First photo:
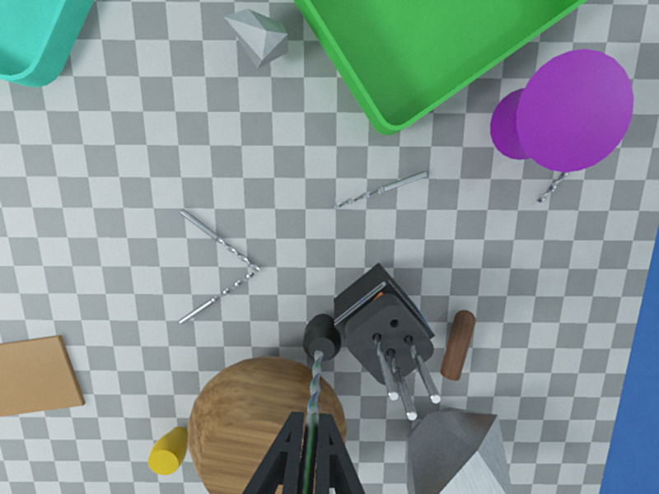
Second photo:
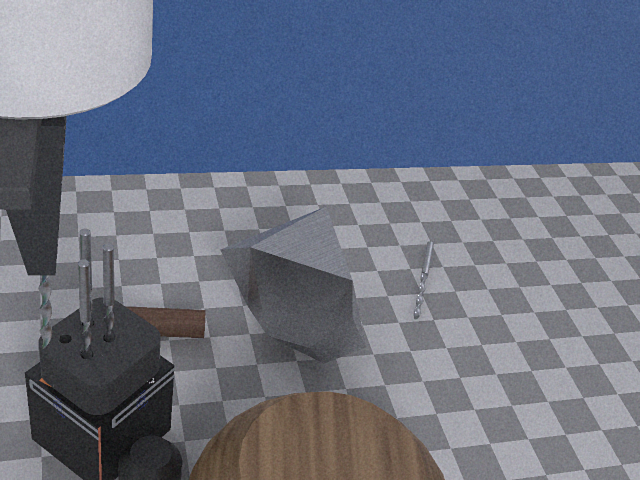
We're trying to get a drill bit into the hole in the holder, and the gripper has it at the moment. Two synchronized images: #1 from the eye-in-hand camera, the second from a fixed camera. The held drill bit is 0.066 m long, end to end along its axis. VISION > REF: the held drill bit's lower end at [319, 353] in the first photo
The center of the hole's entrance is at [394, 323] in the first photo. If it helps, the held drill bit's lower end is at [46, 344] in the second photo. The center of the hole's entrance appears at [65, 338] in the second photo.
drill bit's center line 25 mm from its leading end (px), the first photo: [315, 393]
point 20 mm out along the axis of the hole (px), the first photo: [402, 342]
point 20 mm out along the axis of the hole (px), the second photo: [63, 303]
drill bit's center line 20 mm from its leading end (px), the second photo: [45, 303]
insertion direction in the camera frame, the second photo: [-0.15, 0.75, 0.64]
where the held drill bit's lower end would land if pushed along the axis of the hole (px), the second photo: [51, 418]
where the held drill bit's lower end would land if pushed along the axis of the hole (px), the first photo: [321, 313]
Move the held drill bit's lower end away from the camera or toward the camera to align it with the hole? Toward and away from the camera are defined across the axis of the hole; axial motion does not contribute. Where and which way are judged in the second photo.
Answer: away
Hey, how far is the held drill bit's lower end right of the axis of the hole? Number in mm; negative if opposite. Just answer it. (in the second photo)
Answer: -7
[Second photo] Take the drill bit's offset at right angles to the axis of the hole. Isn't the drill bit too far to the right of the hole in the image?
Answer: No
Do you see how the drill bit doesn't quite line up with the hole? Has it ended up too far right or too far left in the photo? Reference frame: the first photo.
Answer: It's ended up too far left.
